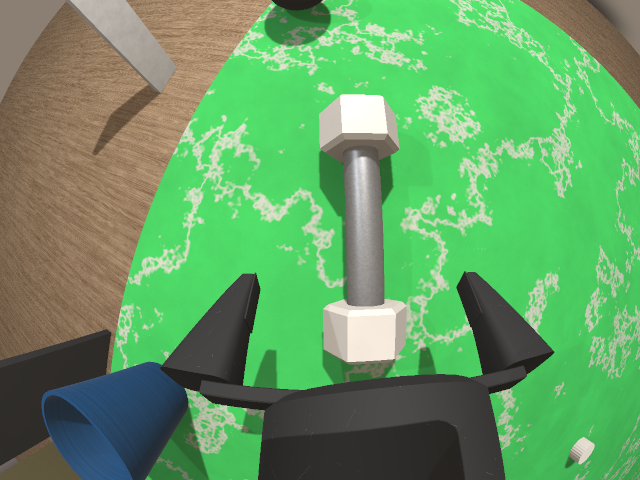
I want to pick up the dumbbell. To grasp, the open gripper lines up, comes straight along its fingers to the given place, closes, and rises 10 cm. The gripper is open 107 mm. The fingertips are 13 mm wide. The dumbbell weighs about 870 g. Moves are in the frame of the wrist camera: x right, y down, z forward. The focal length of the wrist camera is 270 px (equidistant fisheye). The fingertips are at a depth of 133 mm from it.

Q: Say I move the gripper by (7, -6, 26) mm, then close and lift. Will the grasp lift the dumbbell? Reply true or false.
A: false

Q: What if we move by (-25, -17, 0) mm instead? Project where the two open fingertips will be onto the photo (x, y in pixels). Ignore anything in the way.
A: (213, 247) and (419, 247)

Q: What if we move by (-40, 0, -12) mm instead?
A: (177, 281) and (396, 286)

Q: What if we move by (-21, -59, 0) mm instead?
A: (221, 168) and (423, 168)

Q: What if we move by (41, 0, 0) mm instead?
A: (340, 281) and (515, 275)

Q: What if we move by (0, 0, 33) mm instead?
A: (270, 273) and (435, 272)

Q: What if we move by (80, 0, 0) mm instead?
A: (412, 280) and (553, 272)

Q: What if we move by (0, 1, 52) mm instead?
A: (274, 271) and (424, 270)
